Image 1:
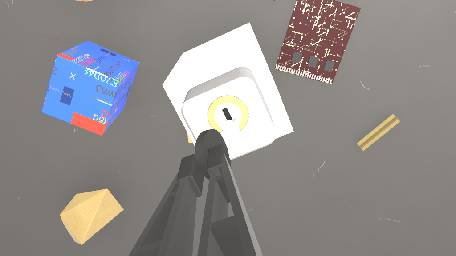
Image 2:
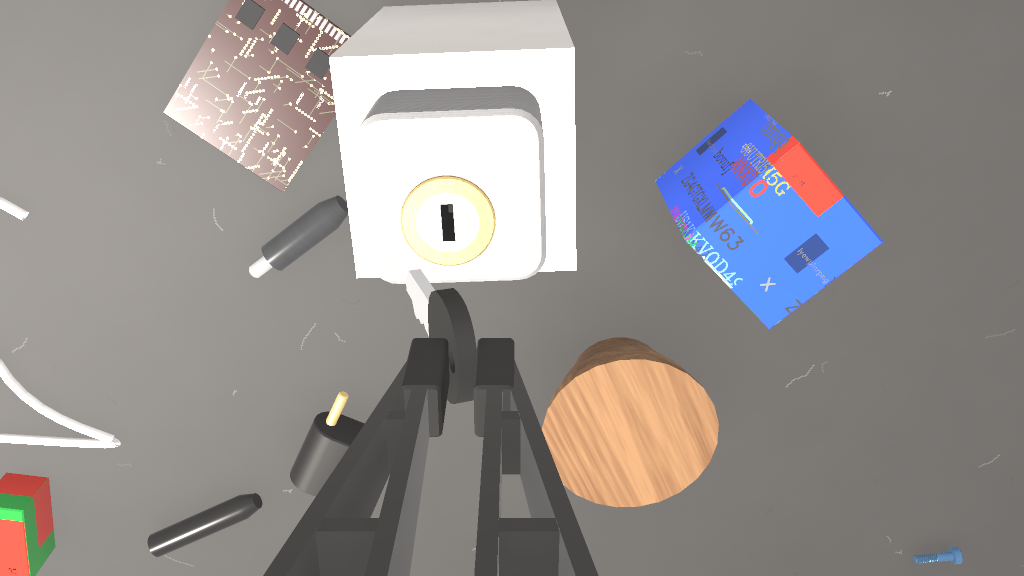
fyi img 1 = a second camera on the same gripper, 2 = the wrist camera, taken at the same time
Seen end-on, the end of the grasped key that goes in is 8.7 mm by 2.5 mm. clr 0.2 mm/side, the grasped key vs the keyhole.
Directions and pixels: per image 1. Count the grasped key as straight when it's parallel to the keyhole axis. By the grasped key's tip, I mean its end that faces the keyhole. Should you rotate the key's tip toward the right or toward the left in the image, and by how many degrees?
Toward the left, 18°
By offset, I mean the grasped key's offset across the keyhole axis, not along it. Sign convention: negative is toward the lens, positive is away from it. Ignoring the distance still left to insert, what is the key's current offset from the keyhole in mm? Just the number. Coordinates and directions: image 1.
-6
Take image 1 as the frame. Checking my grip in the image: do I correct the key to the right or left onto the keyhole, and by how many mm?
Left, 4 mm
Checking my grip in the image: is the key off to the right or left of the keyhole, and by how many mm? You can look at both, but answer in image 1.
Right, 4 mm
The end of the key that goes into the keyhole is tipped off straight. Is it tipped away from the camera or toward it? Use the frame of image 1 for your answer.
toward
